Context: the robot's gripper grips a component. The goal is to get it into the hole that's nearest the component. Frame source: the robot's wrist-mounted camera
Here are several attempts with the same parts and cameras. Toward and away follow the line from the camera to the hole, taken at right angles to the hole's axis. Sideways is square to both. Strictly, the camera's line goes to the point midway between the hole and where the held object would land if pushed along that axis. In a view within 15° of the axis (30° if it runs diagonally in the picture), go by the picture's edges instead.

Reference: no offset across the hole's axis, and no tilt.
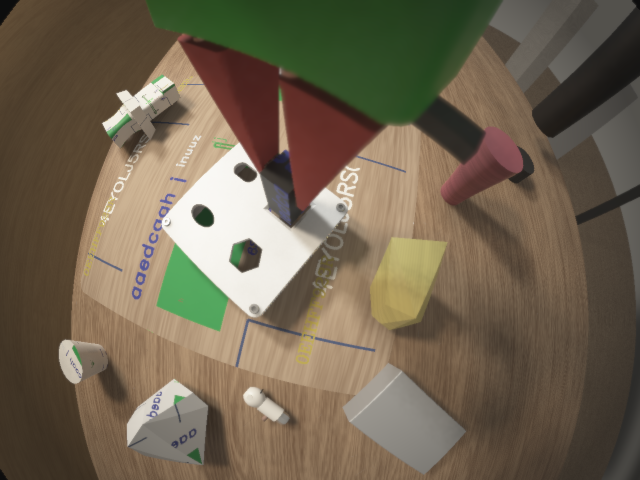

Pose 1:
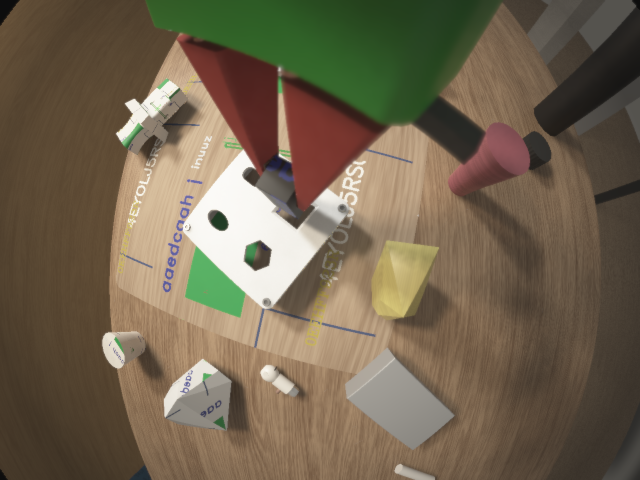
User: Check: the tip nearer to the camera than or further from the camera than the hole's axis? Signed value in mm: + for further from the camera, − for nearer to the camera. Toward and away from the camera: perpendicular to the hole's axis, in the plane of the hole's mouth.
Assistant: 1.2

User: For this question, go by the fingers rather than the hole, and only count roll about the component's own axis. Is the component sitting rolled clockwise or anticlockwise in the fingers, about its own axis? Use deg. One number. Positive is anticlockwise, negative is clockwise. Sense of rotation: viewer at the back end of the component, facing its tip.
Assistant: 6.9

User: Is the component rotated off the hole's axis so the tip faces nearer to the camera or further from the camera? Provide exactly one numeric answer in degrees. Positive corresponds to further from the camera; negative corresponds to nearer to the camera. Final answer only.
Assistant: 1.7
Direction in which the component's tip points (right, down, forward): [0.03, 0.06, 1.00]

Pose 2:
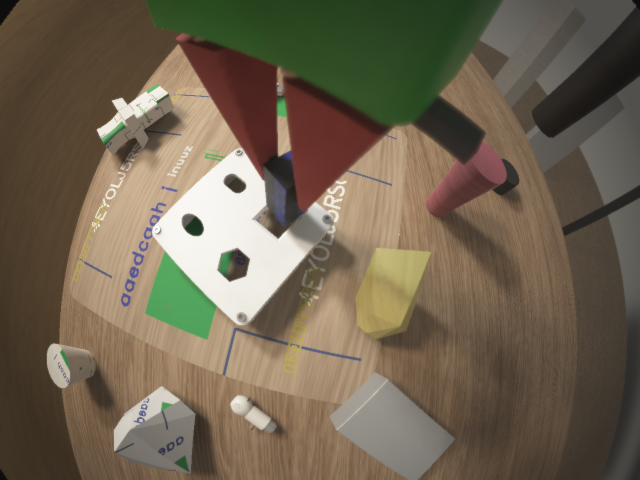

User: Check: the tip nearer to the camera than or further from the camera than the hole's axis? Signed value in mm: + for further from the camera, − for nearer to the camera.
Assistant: 2.7

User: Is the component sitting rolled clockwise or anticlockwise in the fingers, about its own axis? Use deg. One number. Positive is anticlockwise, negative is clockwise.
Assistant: -11.3

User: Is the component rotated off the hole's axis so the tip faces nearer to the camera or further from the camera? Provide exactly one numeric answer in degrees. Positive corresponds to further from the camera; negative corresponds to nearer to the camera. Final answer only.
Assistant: -1.2
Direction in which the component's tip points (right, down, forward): [-0.17, 0.32, 0.93]

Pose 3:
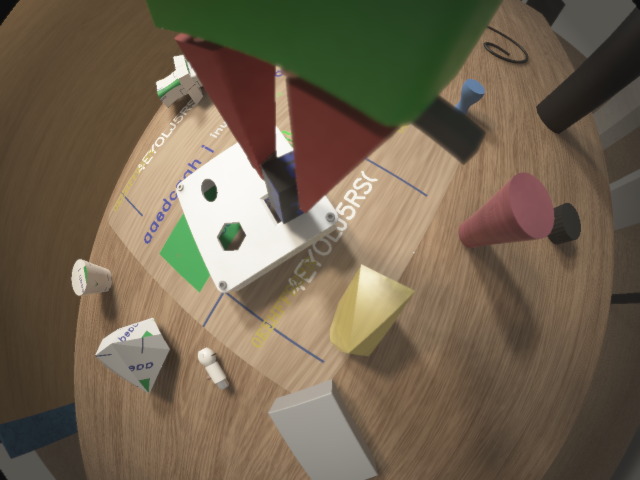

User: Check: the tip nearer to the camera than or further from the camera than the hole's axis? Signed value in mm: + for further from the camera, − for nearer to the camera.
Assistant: -5.9

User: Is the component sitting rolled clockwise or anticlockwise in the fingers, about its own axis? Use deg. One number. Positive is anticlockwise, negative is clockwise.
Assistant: -19.5
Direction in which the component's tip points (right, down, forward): [-0.10, 0.25, 0.96]

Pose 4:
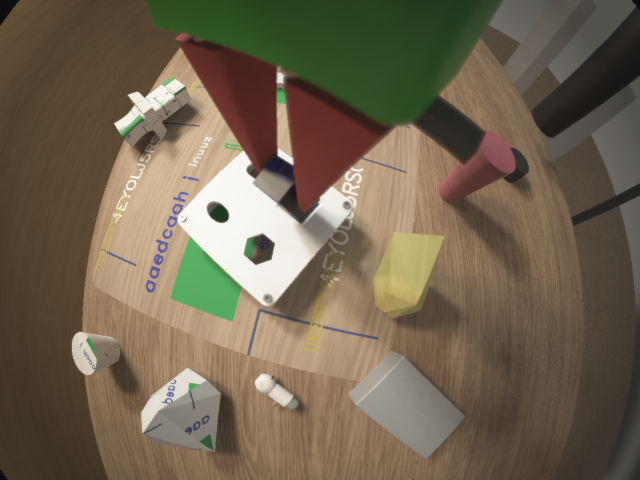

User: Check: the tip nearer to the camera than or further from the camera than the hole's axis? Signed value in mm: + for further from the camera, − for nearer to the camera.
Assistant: -5.6

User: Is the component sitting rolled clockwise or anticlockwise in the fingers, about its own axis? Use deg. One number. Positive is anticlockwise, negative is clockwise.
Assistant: 1.1

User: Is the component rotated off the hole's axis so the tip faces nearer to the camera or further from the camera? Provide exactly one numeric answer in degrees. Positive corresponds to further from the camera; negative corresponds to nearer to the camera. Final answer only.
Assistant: 6.4
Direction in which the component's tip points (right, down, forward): [0.18, 0.13, 0.98]

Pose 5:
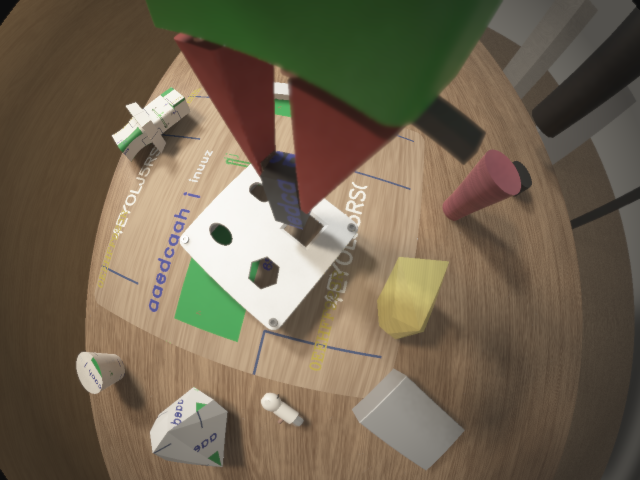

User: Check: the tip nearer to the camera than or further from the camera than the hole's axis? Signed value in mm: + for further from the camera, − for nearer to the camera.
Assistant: 3.2

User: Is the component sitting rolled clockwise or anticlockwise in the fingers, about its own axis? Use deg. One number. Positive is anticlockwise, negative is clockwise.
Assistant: 17.6

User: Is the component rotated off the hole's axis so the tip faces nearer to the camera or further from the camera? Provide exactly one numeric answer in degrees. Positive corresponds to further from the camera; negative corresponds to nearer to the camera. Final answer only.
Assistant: -10.9
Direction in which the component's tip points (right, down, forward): [0.01, 0.43, 0.90]

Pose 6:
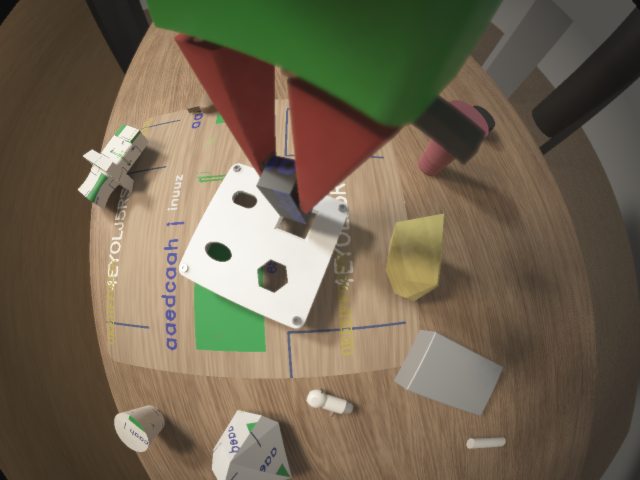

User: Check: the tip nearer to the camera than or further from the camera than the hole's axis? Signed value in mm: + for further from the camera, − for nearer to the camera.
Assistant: 3.4

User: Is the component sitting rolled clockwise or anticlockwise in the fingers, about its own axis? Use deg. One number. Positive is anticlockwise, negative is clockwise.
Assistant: 18.8
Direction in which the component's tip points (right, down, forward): [0.11, 0.23, 0.97]

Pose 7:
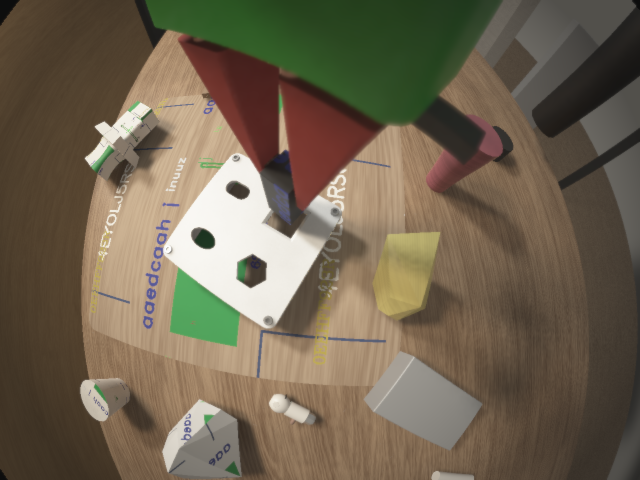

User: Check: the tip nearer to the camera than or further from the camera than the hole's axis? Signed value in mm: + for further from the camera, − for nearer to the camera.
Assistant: 4.5

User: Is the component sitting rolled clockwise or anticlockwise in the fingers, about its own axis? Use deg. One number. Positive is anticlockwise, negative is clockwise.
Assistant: 0.0

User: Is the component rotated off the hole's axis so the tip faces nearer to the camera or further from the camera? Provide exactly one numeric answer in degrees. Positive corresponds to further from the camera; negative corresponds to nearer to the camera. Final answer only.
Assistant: 0.0
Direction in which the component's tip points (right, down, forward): [-0.10, 0.25, 0.96]
